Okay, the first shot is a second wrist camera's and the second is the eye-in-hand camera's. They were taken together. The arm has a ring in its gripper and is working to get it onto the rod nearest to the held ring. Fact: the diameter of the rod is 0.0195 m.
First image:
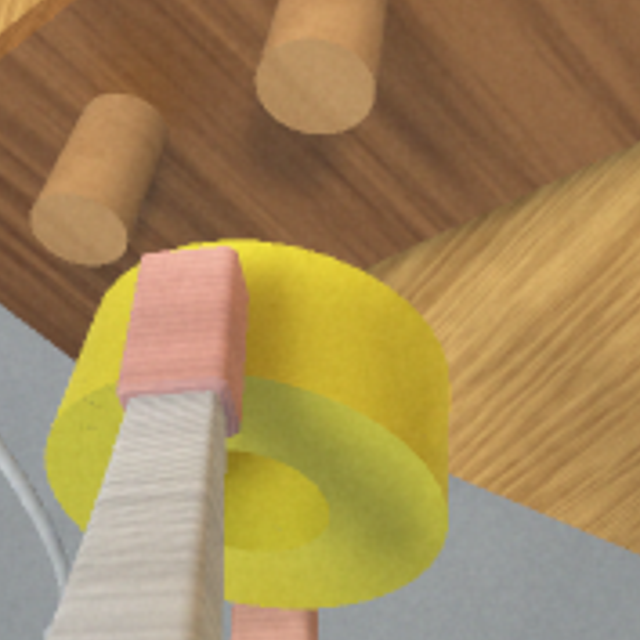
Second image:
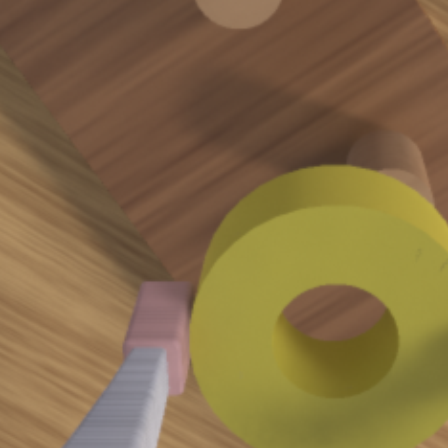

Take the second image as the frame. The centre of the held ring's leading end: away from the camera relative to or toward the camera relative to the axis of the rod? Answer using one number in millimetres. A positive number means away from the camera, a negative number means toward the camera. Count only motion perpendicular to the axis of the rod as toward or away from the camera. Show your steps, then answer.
The second image: leading end at (333, 289), rod at (391, 210)
The first image: leading end at (267, 368), rod at (314, 88)
Let g be the gap along the axis, d the offset away from the second image's camera, and s the offset to the right in the second image
s ≈ -12.6 mm
In the second image it looks 12.5 mm out along the axis: 0.36 g + 0.93 d + 0.07 s = 12.5
In the first image it looks 37.7 mm out along the axis: 0.62 g - 0.3 d - 0.73 s = 37.7
Solving: g = 44.6 mm, d = -2.9 mm
Final answer: -2.9
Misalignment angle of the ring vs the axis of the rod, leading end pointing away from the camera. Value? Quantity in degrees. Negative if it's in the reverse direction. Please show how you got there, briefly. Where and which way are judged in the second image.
If it were straight, the ring would be seen about 25° from end-on
It's seen about 26° from end-on
Its rear end leans 26 - 25 = 1° away from the camera, so its leading end points toward the camera
Final answer: -1
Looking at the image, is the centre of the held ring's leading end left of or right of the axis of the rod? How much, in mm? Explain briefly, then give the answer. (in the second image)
Leading end at (333, 289), rod at (391, 210)
Gap along the axis ≈ 44.8 mm
Pushed straight on, it lands at (333, 202)
Its miss has a component of 56.5 px left
Scale that way ≈ 4.49 px/mm
Offset = 56.5 / 4.49 = 12.6 mm
Final answer: left, 12.6 mm
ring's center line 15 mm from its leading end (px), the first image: (247, 470)
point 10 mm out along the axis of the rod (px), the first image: (305, 127)
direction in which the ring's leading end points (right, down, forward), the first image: [0.15, -0.57, 0.81]
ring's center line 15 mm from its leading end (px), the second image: (335, 329)
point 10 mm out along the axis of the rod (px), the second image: (393, 227)
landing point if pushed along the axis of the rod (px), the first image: (314, 148)
